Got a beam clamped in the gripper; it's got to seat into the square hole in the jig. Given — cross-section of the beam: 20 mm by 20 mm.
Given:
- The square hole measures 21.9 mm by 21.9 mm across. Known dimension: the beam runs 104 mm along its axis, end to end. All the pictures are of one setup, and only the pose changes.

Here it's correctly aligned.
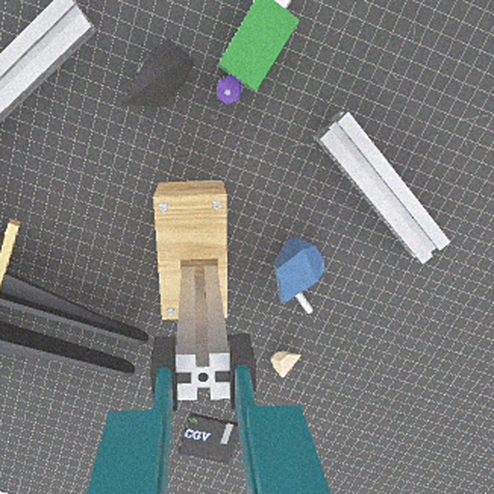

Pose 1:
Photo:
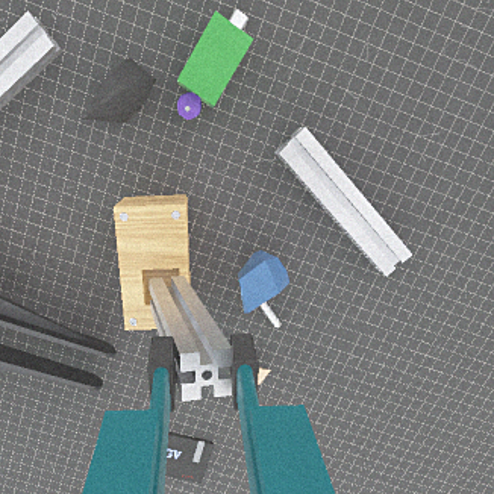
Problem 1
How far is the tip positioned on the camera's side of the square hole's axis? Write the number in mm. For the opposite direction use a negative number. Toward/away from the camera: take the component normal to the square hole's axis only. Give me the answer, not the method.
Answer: 0
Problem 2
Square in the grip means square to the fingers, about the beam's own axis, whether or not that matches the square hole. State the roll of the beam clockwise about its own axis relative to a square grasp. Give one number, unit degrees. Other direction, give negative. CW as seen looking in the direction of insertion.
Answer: 0
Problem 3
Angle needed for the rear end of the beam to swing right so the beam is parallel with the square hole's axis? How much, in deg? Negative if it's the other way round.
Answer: -11
